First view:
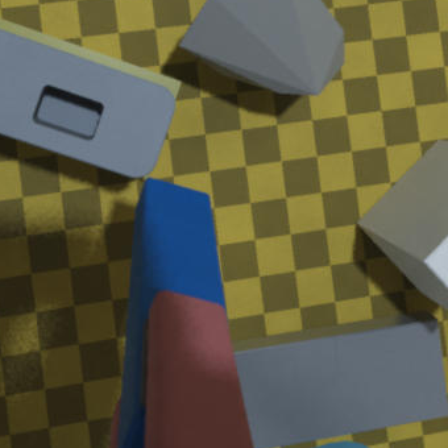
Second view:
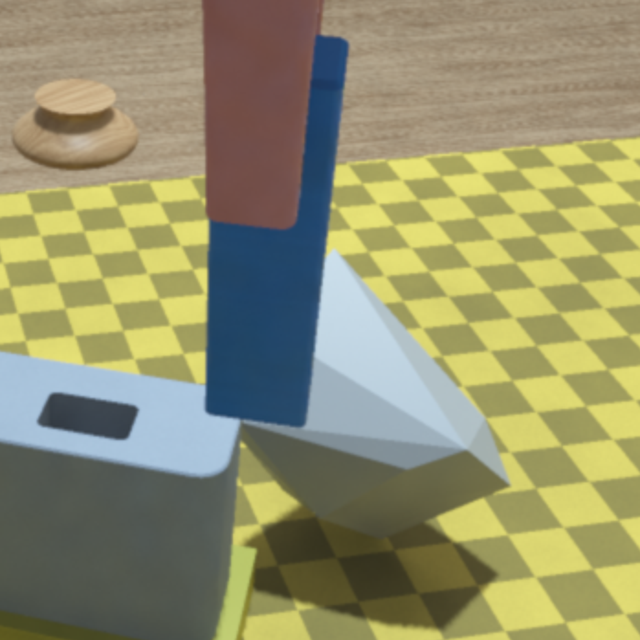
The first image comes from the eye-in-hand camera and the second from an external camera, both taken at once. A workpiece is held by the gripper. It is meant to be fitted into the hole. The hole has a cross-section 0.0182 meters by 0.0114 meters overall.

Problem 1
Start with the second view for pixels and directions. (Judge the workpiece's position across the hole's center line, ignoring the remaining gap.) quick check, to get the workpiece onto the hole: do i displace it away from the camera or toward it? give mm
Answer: away from the camera, 17.3 mm

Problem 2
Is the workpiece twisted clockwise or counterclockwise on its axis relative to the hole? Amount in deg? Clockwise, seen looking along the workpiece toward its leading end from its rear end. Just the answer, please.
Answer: Counterclockwise, 3 degrees

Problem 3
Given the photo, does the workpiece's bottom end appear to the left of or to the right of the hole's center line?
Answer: Right

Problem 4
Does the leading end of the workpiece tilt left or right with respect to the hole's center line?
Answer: Right

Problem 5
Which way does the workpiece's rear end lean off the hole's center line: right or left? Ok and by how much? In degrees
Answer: Left, 2 degrees

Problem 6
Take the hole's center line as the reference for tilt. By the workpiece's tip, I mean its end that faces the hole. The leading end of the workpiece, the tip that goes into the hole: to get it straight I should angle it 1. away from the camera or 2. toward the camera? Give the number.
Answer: 2
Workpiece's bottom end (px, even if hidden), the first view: (172, 201)
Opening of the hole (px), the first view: (68, 112)
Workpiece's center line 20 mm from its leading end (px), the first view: (173, 243)
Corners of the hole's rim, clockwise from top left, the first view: (44, 83), (105, 104), (92, 142), (30, 121)
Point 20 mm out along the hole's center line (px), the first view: (64, 117)
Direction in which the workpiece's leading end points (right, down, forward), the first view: [-0.02, -0.26, 0.97]
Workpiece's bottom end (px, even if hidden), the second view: (257, 399)
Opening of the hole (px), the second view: (88, 415)
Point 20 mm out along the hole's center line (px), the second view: (89, 329)
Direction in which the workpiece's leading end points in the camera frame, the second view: [0.06, 0.67, 0.74]
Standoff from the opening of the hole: 19.3 mm
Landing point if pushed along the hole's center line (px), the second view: (250, 485)
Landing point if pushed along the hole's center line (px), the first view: (165, 189)

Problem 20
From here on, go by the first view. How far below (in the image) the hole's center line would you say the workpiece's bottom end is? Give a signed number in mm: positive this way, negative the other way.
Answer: 21.9

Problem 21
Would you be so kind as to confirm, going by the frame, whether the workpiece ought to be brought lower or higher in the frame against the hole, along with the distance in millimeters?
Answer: Higher, 21.9 mm

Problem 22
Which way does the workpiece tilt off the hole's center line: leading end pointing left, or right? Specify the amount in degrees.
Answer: Right, 5 degrees

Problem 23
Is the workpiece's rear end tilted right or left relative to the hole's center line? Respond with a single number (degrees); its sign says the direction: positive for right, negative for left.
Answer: -5
